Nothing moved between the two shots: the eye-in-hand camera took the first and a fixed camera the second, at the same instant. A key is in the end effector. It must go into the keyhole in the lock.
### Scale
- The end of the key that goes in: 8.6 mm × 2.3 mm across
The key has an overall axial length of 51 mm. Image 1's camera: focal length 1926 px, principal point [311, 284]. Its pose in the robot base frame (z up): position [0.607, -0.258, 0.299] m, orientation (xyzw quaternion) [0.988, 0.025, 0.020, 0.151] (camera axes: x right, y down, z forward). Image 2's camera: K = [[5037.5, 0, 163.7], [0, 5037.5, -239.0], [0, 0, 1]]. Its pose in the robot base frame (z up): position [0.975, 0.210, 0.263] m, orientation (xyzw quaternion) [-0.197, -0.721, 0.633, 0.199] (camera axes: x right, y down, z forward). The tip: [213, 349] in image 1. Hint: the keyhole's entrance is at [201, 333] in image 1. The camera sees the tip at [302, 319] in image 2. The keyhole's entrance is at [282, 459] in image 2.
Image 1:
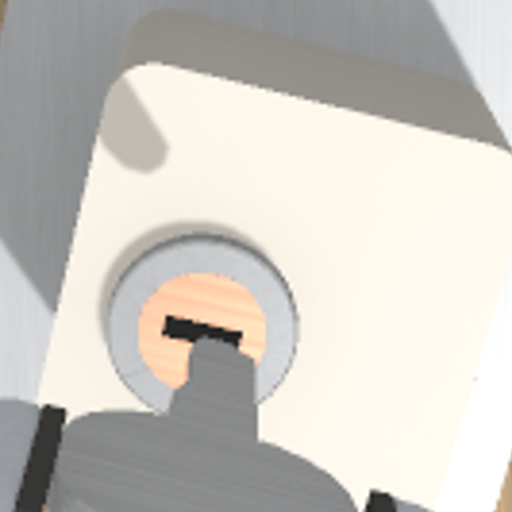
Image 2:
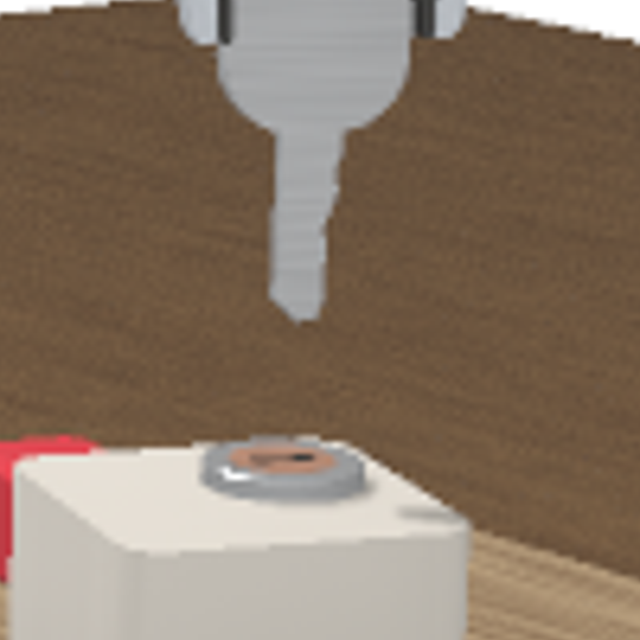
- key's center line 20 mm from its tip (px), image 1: [209, 421]
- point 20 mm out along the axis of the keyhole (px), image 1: [197, 396]
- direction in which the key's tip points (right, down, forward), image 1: [-0.03, -0.30, 0.95]
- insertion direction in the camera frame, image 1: [-0.03, -0.30, 0.95]
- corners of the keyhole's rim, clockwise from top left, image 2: [247, 458], [310, 454], [317, 459], [255, 463]
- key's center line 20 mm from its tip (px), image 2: [308, 170]
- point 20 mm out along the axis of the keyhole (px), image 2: [288, 312]
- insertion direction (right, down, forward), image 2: [-0.04, 0.99, 0.12]
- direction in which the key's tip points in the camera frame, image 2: [-0.04, 0.99, 0.12]
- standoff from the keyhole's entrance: 20 mm
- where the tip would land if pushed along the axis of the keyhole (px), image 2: [296, 469]
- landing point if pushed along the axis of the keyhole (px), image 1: [216, 290]

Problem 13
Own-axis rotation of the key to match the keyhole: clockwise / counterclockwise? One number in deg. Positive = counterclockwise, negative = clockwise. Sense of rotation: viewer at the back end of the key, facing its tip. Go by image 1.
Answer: 2

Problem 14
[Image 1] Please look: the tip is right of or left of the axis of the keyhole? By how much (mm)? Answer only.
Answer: 1 mm right

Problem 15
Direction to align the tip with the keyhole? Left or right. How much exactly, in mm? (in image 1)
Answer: 1 mm left

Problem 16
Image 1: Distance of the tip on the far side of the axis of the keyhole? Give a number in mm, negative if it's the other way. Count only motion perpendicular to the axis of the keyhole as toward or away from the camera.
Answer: -5

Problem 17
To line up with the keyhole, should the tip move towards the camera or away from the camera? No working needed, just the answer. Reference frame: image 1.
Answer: away

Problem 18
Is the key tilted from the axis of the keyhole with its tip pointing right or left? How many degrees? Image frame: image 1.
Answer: 0°

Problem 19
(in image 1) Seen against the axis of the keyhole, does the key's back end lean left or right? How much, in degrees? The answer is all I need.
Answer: 0°
